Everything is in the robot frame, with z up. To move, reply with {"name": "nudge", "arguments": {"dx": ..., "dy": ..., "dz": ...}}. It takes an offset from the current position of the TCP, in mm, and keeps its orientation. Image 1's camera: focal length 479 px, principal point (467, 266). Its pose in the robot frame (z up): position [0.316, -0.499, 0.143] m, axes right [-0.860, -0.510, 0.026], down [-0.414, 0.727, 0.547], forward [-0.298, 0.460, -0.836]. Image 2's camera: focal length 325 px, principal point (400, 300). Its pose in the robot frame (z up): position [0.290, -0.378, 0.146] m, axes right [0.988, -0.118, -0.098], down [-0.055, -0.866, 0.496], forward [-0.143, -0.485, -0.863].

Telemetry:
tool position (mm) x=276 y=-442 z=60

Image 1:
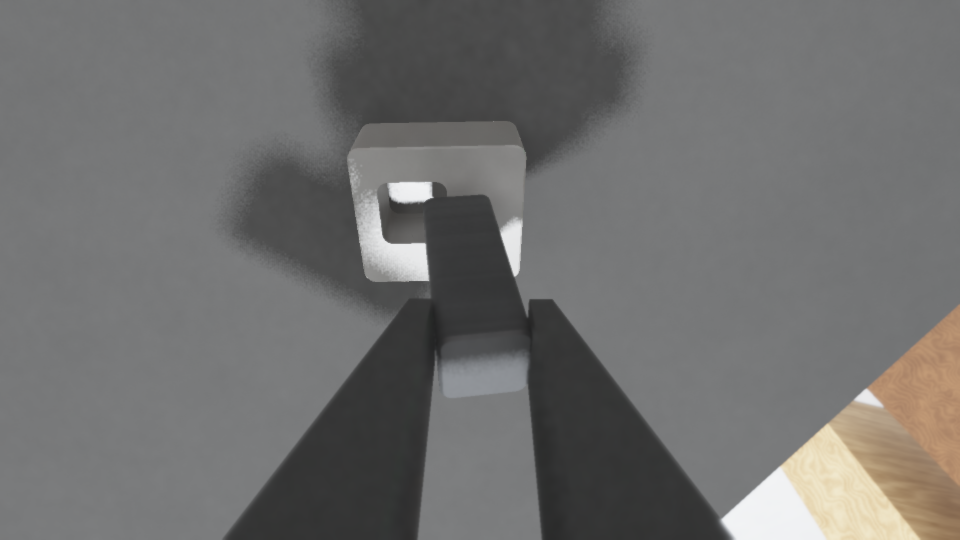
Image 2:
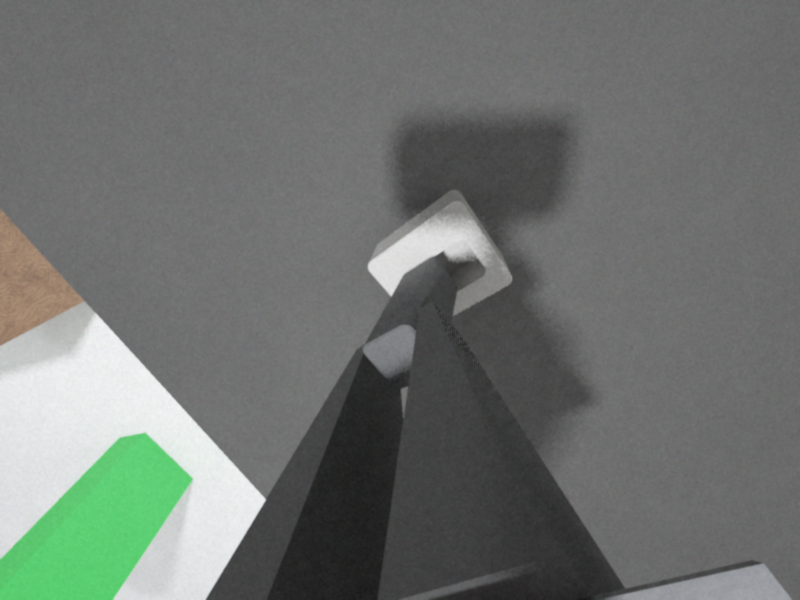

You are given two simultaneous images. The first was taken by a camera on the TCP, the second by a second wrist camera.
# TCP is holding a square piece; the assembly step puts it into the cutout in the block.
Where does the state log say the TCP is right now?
x=276 y=-442 z=60

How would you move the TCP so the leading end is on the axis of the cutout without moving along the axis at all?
{"name": "nudge", "arguments": {"dx": 12, "dy": 5, "dz": 0}}
